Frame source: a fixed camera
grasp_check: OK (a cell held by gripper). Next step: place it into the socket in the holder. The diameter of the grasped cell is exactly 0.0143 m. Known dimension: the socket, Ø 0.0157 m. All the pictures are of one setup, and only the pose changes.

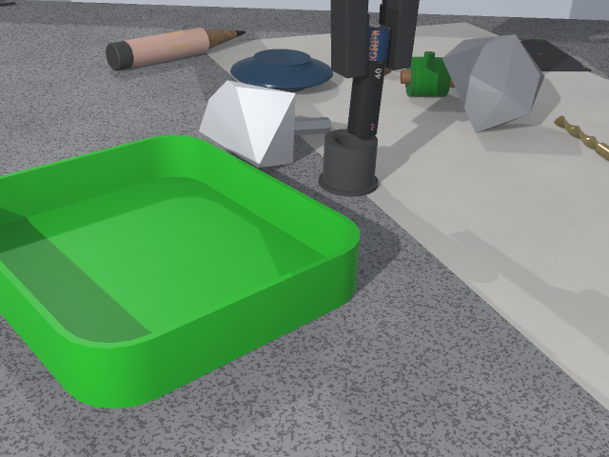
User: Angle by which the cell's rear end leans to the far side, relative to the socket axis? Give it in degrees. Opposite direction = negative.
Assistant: 3
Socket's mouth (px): (351, 138)

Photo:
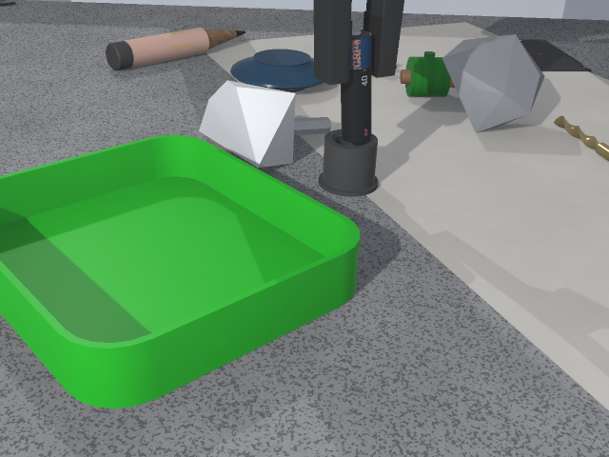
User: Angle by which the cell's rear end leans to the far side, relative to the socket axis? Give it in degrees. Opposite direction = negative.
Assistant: -3
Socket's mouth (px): (351, 138)
